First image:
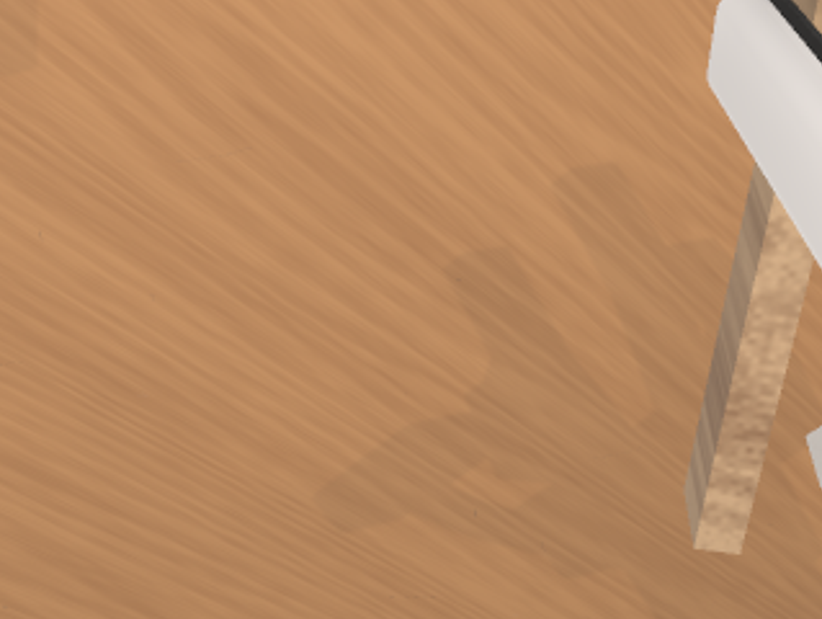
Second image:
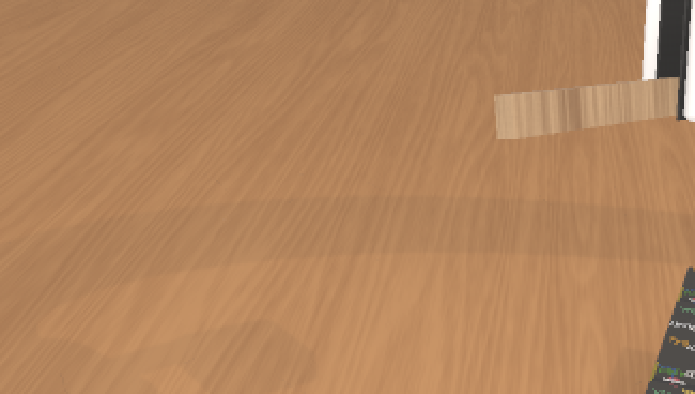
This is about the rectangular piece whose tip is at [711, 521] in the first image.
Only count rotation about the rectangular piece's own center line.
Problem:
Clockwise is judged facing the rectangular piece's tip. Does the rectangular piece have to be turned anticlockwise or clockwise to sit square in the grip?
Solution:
clockwise

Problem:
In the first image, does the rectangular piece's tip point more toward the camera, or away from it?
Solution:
away

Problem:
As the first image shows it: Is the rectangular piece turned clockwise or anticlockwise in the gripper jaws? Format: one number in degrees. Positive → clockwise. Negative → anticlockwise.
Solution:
7

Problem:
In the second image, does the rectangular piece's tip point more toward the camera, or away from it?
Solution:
toward

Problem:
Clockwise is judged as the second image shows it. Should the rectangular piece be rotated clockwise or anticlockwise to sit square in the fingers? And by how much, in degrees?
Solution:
clockwise, 7°
